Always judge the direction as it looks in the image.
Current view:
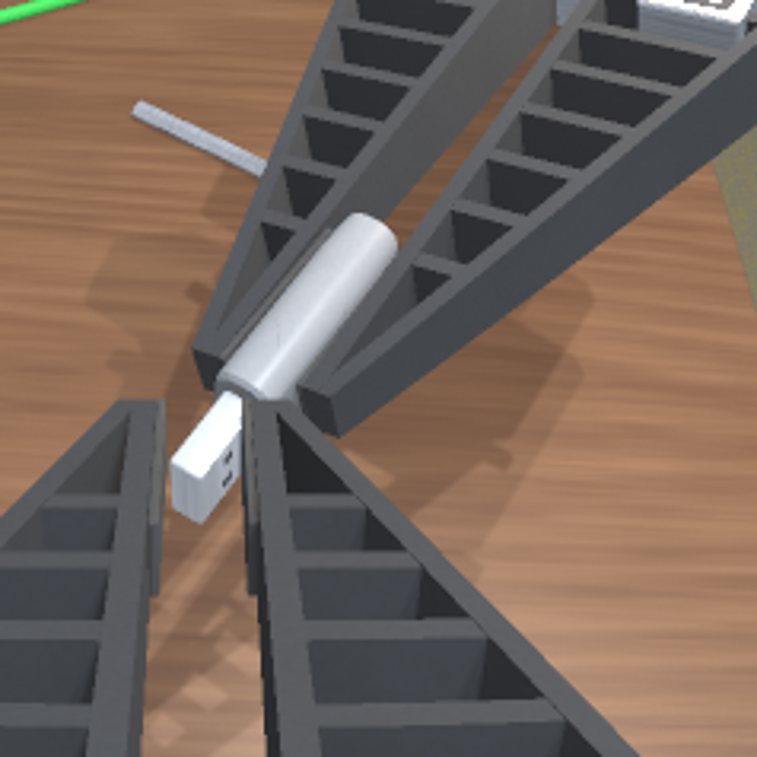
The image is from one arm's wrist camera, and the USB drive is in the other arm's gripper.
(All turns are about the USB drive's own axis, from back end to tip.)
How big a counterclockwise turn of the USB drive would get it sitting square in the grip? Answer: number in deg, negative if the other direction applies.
17

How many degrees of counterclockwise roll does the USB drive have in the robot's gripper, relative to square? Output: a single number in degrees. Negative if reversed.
-17
